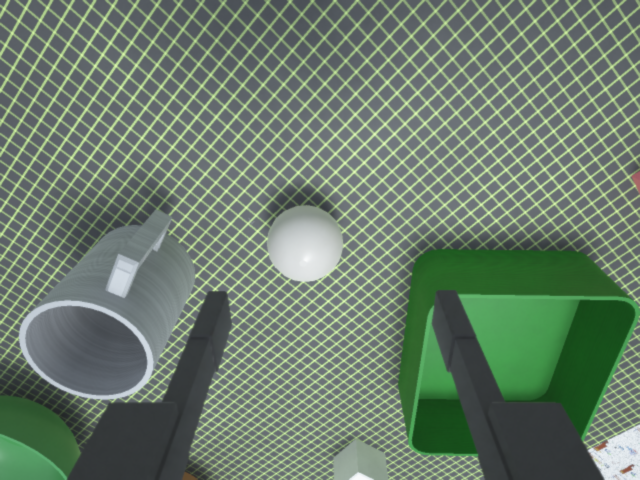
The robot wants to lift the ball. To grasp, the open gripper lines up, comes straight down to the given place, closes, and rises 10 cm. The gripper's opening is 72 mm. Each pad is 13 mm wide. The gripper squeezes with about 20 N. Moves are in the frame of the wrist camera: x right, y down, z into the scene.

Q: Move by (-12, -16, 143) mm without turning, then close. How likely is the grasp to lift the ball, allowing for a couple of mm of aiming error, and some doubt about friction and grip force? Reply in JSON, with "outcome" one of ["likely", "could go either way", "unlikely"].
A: {"outcome": "likely"}
